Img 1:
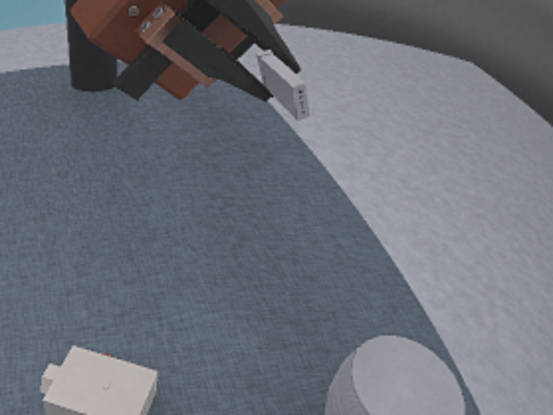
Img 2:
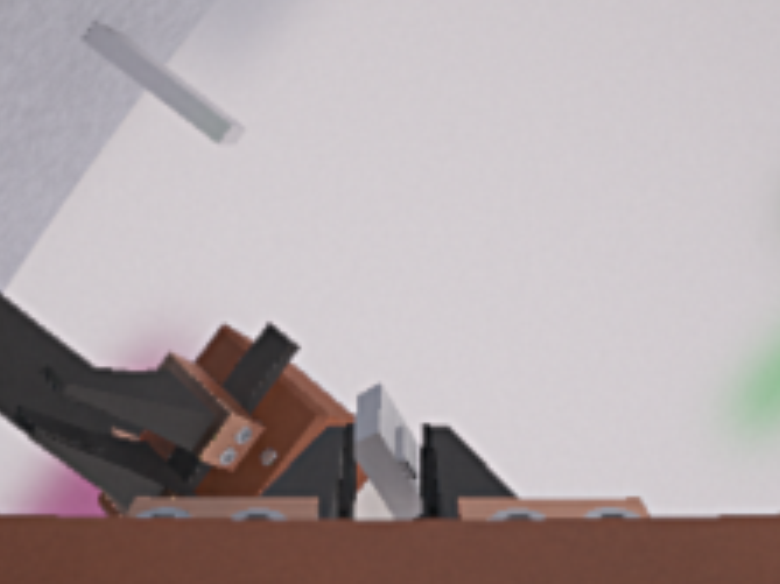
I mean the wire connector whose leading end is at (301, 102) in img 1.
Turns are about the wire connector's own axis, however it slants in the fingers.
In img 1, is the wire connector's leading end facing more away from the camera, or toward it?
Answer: toward
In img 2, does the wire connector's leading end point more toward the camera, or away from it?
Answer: away
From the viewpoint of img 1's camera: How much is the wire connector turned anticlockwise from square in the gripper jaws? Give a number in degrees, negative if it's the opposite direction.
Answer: -30
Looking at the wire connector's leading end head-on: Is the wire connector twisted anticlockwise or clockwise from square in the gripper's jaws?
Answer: clockwise
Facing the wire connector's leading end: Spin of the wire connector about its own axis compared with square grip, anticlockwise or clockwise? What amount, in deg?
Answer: clockwise, 30 degrees
